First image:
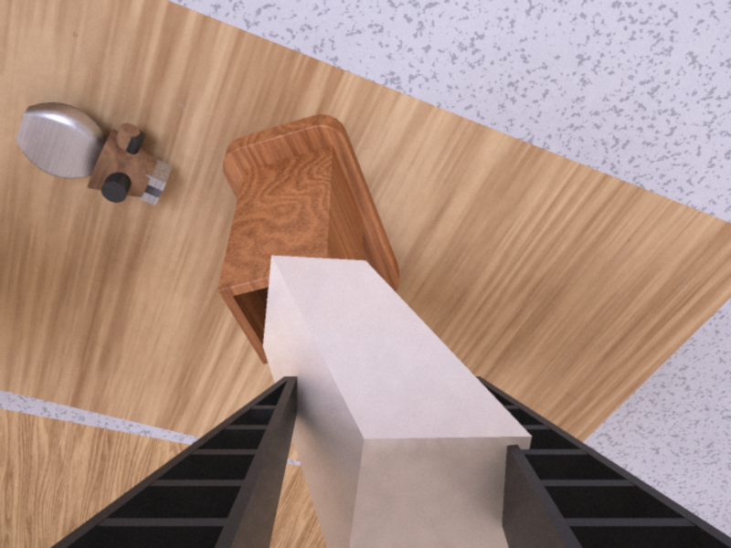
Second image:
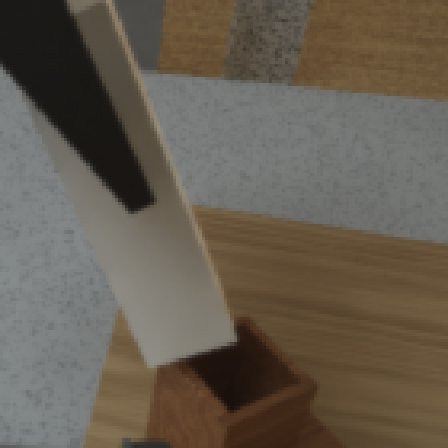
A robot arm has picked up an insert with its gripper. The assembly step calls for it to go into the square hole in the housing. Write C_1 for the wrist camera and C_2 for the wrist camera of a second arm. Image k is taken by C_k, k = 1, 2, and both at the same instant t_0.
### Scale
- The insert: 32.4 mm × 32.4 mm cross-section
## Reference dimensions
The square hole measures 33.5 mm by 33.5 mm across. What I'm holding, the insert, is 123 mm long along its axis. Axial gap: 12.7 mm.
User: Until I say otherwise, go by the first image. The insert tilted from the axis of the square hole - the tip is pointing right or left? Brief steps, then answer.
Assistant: Tip at (314, 303)
50 mm back along its center line: (347, 361)
If it were straight, that would be at (306, 421)
The difference has a component of 34.8 px right
At about 3.52 px/mm, that's 34.8 / 3.52 = 9.9 mm
Its tail end leans asin(9.9 / 50) = 11° that way, so its tip points left
=> left

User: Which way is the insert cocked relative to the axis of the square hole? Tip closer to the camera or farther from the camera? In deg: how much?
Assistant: farther, 25 degrees

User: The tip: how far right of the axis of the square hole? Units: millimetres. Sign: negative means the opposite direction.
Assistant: 7.2

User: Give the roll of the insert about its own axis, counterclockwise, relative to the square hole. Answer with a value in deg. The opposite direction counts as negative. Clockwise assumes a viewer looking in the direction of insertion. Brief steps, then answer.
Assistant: Across its tip, its midline runs from (267, 301) to (359, 305)
Matched to the square hole, that would run from (270, 323) to (357, 283)
So it's rolled about 28° clockwise
=> -28

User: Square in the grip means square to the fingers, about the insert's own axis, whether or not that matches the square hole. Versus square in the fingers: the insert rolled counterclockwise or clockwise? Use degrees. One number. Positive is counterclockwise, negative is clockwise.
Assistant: -7

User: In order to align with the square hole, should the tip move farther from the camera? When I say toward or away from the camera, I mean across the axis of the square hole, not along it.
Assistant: yes

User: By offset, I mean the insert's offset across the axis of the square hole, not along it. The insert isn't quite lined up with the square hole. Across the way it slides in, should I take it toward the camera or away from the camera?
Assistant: away
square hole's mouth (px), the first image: (292, 317)
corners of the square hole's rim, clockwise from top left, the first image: (232, 296), (319, 273), (350, 337), (268, 356)
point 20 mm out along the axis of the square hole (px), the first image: (289, 356)
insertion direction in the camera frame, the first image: [-0.01, -0.65, 0.76]
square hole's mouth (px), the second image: (237, 365)
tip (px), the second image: (187, 328)
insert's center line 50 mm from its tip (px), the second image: (140, 216)
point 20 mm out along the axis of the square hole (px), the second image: (248, 327)
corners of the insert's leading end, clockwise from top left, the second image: (144, 317), (223, 291), (237, 341), (148, 368)
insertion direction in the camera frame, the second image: [-0.03, 0.77, 0.63]
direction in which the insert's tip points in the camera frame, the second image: [0.40, 0.81, 0.44]
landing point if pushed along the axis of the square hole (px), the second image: (182, 352)
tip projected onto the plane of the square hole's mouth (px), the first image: (316, 279)

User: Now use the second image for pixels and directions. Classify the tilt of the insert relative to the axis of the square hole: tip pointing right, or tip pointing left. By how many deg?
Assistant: right, 27 degrees

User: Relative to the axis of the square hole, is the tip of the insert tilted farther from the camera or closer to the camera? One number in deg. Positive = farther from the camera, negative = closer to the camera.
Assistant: -2

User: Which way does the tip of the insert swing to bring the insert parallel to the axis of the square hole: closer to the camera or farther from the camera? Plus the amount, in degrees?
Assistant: farther, 2 degrees
